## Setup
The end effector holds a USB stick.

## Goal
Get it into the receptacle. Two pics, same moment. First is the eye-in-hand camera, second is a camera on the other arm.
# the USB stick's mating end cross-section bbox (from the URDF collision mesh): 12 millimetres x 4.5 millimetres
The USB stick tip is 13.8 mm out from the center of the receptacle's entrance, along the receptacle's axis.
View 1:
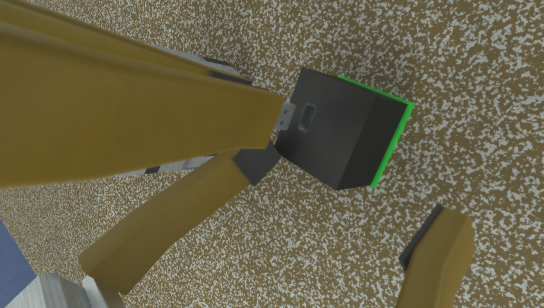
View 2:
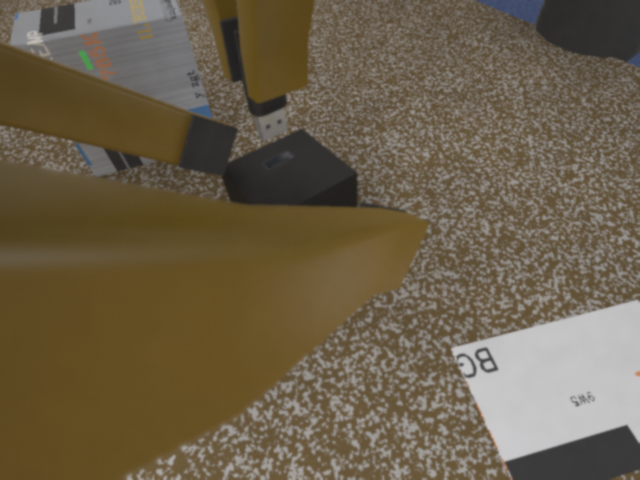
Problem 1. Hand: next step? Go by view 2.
It's lined up and straight, so slide it straight in.
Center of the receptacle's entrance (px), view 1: [306, 118]
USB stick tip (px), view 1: [288, 116]
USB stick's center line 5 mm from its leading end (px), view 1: [281, 115]
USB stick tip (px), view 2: [273, 133]
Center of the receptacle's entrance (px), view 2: [278, 159]
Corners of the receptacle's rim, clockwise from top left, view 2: [263, 162], [287, 151], [293, 156], [269, 168]
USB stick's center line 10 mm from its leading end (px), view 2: [269, 112]
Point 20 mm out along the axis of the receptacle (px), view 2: [270, 120]
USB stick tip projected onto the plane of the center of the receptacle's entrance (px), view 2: [278, 160]
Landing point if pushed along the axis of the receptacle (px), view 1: [306, 118]
